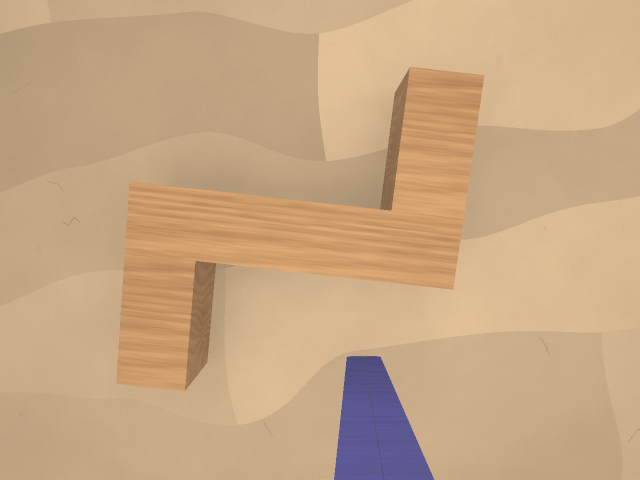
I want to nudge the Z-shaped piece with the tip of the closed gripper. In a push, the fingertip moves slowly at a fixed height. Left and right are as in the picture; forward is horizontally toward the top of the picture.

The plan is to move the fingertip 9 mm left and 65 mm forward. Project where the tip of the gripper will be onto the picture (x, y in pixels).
(335, 150)

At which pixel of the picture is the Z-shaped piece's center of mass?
(295, 233)

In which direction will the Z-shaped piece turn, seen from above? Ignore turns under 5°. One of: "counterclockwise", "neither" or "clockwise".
counterclockwise

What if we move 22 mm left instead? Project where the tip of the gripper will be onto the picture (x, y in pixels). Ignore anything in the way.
(292, 362)

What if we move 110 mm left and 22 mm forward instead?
(11, 293)
